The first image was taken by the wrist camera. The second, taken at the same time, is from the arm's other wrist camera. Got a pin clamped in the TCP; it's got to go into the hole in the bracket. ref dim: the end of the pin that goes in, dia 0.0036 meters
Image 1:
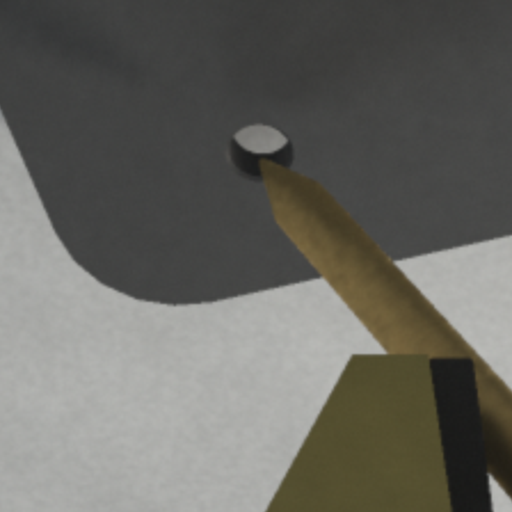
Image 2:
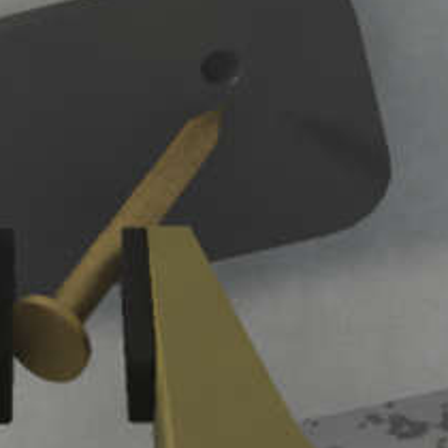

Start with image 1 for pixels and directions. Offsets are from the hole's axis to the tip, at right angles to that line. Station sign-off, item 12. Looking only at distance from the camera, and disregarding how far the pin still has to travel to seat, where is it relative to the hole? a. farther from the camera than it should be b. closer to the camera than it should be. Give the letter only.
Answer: b
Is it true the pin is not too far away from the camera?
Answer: Yes
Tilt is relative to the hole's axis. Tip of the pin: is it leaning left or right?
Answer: Left.
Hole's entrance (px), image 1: x=259, y=152
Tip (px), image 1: x=262, y=162
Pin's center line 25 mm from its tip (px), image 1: x=467, y=393
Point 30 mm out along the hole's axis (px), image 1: x=228, y=471
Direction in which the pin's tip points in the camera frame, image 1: [-0.47, -0.42, 0.78]
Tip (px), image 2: x=220, y=109
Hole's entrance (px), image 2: x=221, y=69
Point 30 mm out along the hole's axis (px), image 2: x=257, y=245
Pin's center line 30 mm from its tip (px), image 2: x=96, y=273
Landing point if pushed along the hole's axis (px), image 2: x=216, y=86
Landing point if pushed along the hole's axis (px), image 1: x=266, y=125
